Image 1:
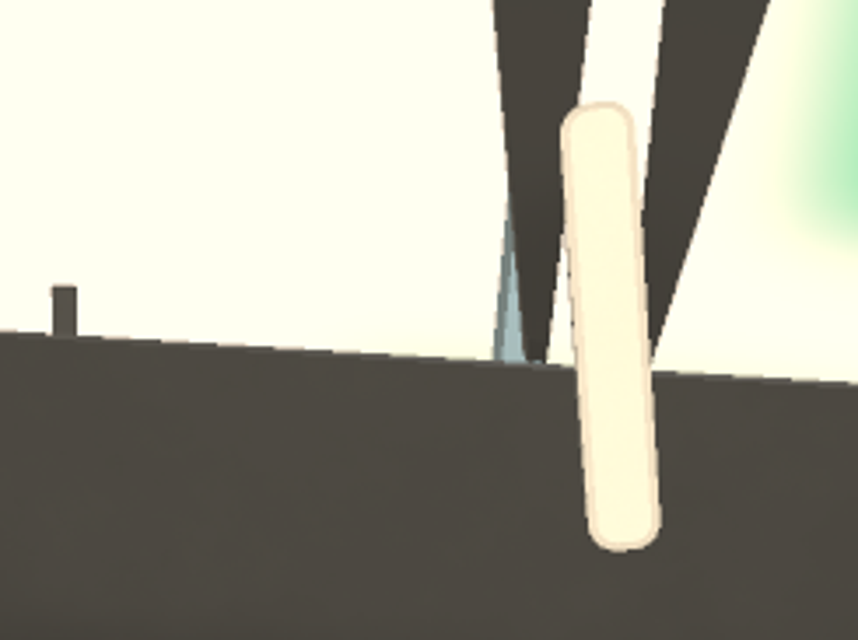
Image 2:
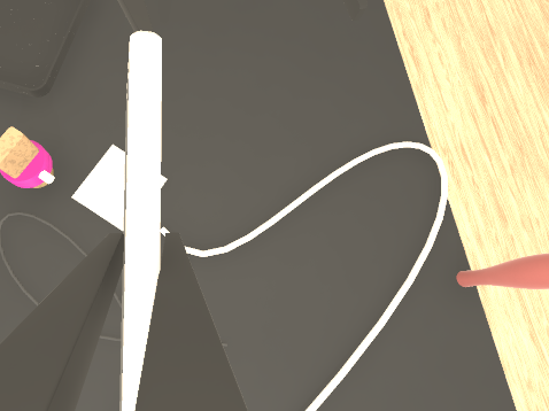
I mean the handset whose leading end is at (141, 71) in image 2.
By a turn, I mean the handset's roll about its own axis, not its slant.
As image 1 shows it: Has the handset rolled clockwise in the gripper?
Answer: No
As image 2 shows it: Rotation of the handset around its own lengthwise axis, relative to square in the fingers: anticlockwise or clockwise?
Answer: Clockwise
